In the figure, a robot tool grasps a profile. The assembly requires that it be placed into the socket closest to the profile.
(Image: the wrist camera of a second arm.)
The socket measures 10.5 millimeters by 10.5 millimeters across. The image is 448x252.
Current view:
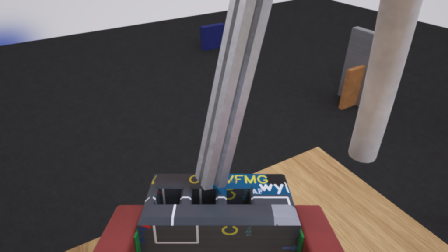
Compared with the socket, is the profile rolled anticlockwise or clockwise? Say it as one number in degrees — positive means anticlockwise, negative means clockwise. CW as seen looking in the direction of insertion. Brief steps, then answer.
Across its tip, its midline runs from [199, 183] to [220, 180]
Matched to the socket, that would run from [198, 179] to [221, 183]
So it's rolled about 28° anticlockwise
Final answer: 28

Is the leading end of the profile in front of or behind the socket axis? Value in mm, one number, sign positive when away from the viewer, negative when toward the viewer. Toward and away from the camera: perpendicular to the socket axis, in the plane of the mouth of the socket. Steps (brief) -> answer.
Tip at [210, 181], socket at [203, 194]
Gap along the axis ≈ 5.4 mm
Pushed straight in, it lands at [210, 191]
Its miss has a component of 2.7 px away from the viewer
Scale that way ≈ 1.5 px/mm
Offset = 2.7 / 1.5 = 1.8 mm
Final answer: 1.8

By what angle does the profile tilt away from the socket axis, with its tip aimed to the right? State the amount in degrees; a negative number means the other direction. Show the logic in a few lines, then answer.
Tip at [210, 181]
50 mm back along its center line: [235, 67]
If it were straight, that would be at [208, 65]
The difference has a component of 27.5 px to the right
At about 2.81 px/mm, that's 27.5 / 2.81 = 9.8 mm
Its rear end leans asin(9.8 / 50) = 11° that way, so its tip points to the left
Final answer: -11

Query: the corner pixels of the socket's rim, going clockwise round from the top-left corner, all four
[192, 186], [216, 186], [215, 202], [190, 202]

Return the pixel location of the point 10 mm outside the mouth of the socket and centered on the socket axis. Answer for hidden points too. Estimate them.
[203, 175]

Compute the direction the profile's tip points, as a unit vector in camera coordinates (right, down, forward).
[-0.20, 0.89, 0.40]

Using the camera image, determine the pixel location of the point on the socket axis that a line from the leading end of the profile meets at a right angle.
[203, 184]
